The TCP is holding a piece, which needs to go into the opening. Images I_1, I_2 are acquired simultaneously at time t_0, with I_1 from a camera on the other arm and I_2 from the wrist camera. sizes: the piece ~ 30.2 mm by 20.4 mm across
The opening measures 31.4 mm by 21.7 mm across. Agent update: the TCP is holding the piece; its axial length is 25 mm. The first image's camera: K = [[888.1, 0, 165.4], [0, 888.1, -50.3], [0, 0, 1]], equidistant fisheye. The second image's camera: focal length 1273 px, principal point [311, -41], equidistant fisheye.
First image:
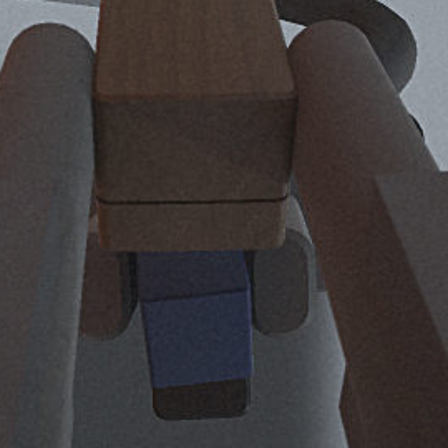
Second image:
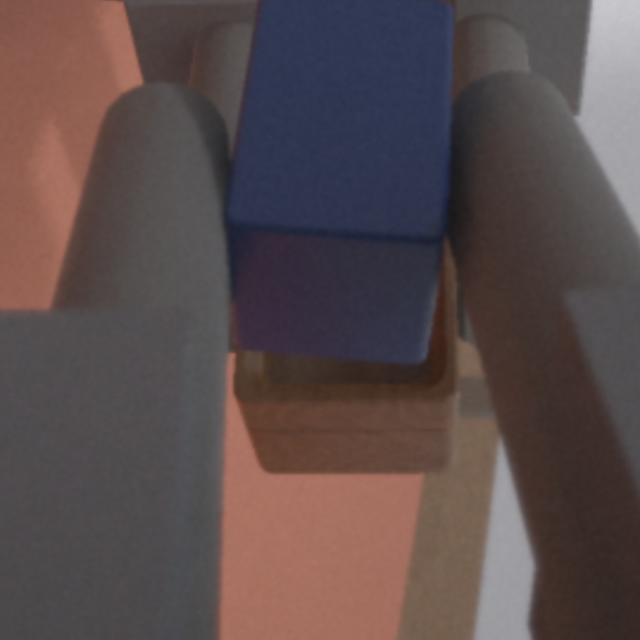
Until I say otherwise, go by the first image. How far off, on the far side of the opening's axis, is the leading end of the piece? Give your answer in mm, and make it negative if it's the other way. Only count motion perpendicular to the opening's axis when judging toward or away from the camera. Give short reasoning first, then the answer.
The first image: leading end at [187, 243], opening at [187, 175]
The second image: leading end at [340, 241], opening at [347, 270]
Let g be the gap along the axis, d the offset away from the first image's camera, and s the offset to the right in the first image
s ≈ 0.3 mm
In the first image it looks 13.2 mm out along the axis: 0.78 g - 0.62 d = 13.2
In the second image it looks 3.3 mm out along the axis: 0.47 g - 0.88 d - 0.06 s = 3.3
Solving: g = 24.2 mm, d = 9.2 mm
Answer: 9.2

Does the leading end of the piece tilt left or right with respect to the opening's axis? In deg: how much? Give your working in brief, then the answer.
Leading end at [187, 243]
20 mm back along its center line: [193, 314]
If it were straight, that would be at [185, 312]
The difference has a component of 8.0 px right
At about 4.84 px/mm, that's 8.0 / 4.84 = 1.7 mm
Its tail end leans asin(1.7 / 20) = 5° that way, so its leading end points left
Answer: Left, 5°

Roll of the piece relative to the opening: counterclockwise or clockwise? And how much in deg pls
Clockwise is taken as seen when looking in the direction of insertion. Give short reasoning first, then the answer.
Across its leading end, its midline runs from [137, 248] to [236, 237]
Matched to the opening, that would run from [137, 246] to [237, 239]
So it's rolled about 3° clockwise
Answer: Clockwise, 3°

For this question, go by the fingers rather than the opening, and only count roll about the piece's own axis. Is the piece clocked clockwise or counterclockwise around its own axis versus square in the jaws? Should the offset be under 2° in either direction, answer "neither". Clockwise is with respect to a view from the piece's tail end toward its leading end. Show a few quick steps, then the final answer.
Across its leading end, its midline runs from [137, 248] to [236, 237]
Square in the fingers, that would run from [137, 244] to [237, 241]
So it's rolled about 8° clockwise
Answer: Clockwise

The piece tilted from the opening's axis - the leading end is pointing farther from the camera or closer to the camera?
Farther

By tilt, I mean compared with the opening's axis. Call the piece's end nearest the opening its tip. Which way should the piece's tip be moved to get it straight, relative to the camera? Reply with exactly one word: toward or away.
toward
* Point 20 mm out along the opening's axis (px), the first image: [185, 260]
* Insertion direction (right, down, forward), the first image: [0.00, -0.91, -0.40]
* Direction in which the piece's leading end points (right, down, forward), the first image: [-0.08, -0.93, -0.36]
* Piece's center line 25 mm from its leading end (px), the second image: [345, 106]
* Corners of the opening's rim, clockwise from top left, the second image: [272, 172], [427, 169], [431, 376], [259, 378]
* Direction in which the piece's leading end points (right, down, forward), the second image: [0.00, 0.70, 0.71]
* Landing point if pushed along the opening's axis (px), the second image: [352, 333]
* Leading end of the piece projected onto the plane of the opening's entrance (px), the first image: [189, 143]
